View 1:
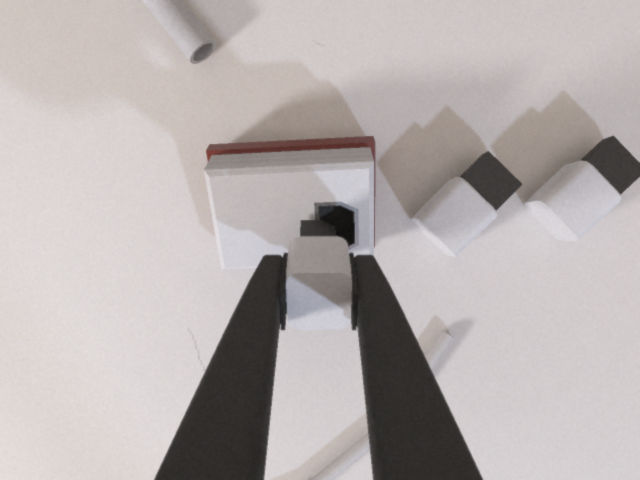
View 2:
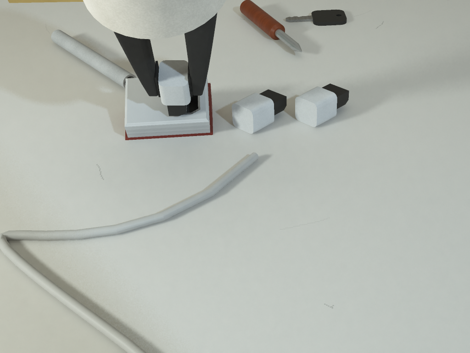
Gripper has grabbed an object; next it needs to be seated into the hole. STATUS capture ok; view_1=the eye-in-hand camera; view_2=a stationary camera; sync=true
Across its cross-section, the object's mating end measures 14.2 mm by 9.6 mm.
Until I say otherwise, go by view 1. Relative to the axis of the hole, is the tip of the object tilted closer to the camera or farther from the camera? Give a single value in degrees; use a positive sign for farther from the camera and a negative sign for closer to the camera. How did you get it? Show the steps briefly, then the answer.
If it were straight, the object would be seen about 30° from end-on
It's seen about 29° from end-on
Its tail end leans 30 - 29 = 1° closer to the camera, so its tip points farther from the camera
So: 1

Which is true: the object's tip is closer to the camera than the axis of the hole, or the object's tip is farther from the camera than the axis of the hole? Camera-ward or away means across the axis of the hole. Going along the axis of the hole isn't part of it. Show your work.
View 1: tip at [317, 241], hole at [337, 228]
View 2: tip at [178, 105], hole at [188, 101]
Let g be the gap along the axis, d the offset away from view 1's camera, and s the offset to the right in view 1
s ≈ -5.7 mm
In view 1 it looks 3.4 mm out along the axis: 0.47 g + 0.88 d + 0.04 s = 3.4
In view 2 it looks -1.2 mm out along the axis: 0.56 g - 0.82 d - 0.09 s = -1.2
Solving: g = 1.7 mm, d = 3.2 mm
So: farther

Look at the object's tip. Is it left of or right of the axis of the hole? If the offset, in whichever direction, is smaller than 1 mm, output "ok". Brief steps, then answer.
Tip at [317, 241], hole at [337, 228]
Gap along the axis ≈ 1.7 mm
Pushed straight in, it lands at [317, 238]
Its miss has a component of 19.7 px left
Scale that way ≈ 3.47 px/mm
Offset = 19.7 / 3.47 = 5.7 mm
So: left
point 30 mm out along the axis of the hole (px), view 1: [341, 289]
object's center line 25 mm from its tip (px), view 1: [318, 291]
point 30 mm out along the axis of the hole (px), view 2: [184, 69]
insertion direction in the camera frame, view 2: [0.02, 0.46, 0.89]
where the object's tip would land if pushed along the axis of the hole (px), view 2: [178, 106]
